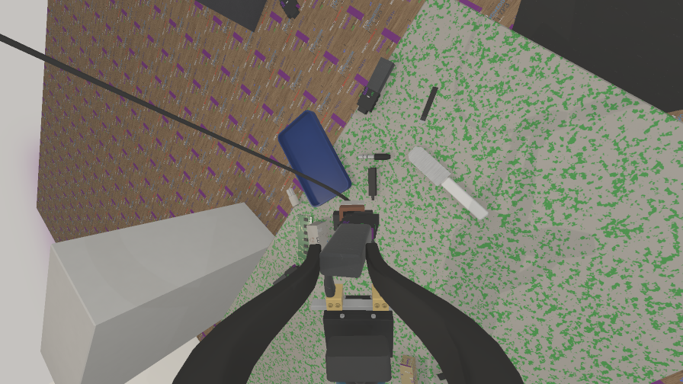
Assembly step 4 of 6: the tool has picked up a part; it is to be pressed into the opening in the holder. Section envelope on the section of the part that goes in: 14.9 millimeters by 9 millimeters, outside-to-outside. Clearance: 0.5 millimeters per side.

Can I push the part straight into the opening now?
No. Tilt the part's back end 9.5 deg to the right, pivoting on its tip. Move the part 9.9 mm to the left and 2.7 mm further from the camera. Then slide it straight in.

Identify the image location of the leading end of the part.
[363, 216]

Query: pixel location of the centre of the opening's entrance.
[352, 216]

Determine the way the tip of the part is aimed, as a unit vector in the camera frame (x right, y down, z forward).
[0.24, -0.22, 0.95]

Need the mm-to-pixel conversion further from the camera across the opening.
1.1

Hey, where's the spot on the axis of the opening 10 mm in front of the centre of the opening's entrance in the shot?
[351, 220]

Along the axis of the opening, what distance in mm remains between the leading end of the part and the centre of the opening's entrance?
Hard to tell at this size: about 0 to 22 mm. A closer look would settle it.

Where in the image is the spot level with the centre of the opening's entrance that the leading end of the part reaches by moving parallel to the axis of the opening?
[363, 214]
